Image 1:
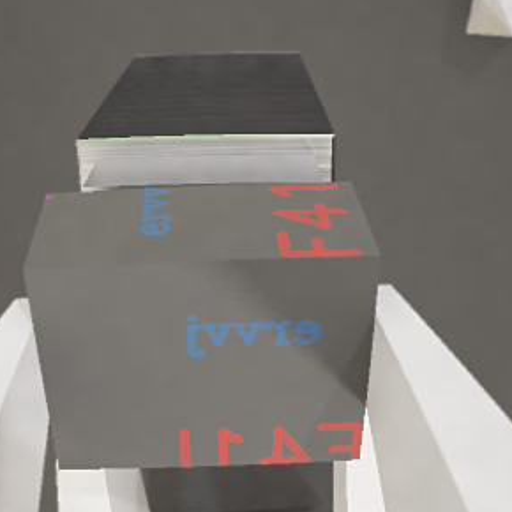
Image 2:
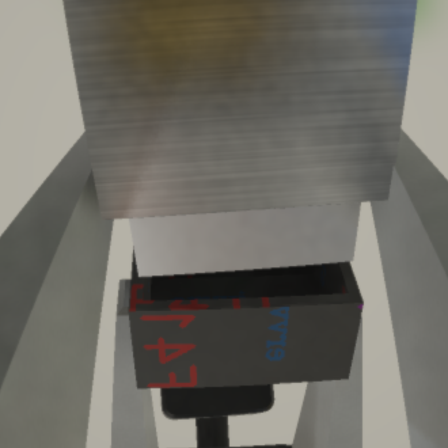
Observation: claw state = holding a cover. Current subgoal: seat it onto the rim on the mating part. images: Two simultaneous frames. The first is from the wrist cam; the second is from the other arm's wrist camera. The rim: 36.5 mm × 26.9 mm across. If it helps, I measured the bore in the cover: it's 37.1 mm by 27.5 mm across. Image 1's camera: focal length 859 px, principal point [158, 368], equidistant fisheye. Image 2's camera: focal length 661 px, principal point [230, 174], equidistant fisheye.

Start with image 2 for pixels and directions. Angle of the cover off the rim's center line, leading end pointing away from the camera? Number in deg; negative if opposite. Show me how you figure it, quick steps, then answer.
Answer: Leading end at [240, 251]
20 mm back along its center line: [237, 325]
If it were straight, that would be at [242, 316]
The difference has a component of 8.9 px toward the camera
At about 3.59 px/mm, that's 8.9 / 3.59 = 2.5 mm
Its back end leans asin(2.5 / 20) = 7° that way, so its leading end points away from the camera
Answer: 7
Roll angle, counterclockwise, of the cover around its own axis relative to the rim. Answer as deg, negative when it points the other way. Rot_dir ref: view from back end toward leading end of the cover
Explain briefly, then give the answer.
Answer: Across its leading end, its midline runs from [132, 253] to [345, 247]
Matched to the rim, that would run from [132, 253] to [345, 247]
So it's rolled about 0°
Answer: 0
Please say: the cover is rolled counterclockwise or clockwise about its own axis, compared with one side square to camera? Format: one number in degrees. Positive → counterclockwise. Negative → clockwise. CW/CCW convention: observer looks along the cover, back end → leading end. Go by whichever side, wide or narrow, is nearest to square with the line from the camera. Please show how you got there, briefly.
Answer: Across its leading end, its midline runs from [132, 253] to [345, 247]
Square to the camera, that would run from [133, 246] to [347, 254]
So it's rolled about 6° clockwise
Answer: -6
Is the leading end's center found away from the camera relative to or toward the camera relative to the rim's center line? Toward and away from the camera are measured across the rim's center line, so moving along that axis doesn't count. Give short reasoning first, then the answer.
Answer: Image 2: leading end at [240, 251], rim at [240, 216]
Image 1: leading end at [202, 285], rim at [204, 265]
Let g be the gap along the axis, d the offset away from image 2's camera, and s the offset to the right in image 2
s ≈ -0.1 mm
In image 2 it looks 6.7 mm out along the axis: 0.75 g - 0.67 d = 6.7
In image 1 it looks 3.0 mm out along the axis: 0.39 g - 0.9 d + 0.17 s = 3.0
Solving: g = 9.7 mm, d = 0.8 mm
Answer: Away
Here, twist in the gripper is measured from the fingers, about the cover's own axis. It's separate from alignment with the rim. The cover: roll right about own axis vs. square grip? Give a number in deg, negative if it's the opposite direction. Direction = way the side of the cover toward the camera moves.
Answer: 0
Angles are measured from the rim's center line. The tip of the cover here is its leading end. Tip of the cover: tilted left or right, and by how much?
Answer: Right by 3°
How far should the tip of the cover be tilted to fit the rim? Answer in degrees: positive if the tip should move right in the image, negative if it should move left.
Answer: -3°
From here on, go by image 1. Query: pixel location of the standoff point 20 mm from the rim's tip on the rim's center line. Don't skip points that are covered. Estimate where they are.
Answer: [199, 322]
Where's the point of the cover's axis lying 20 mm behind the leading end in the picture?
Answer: [206, 367]
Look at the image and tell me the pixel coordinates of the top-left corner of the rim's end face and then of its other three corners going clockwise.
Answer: [82, 187], [323, 182], [318, 340], [97, 341]
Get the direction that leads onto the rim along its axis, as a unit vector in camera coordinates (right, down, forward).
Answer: [0.09, -0.50, 0.86]
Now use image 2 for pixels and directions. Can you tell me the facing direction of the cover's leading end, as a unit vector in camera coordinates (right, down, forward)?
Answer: [0.02, -0.86, -0.51]
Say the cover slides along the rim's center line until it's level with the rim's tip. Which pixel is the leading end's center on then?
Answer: [239, 213]
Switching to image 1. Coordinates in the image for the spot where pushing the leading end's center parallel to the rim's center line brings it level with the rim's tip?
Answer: [205, 259]
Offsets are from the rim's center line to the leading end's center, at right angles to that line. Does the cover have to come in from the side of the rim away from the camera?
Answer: No
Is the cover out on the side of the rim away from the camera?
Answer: No
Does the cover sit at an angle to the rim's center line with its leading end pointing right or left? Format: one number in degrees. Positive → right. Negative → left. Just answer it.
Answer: -4
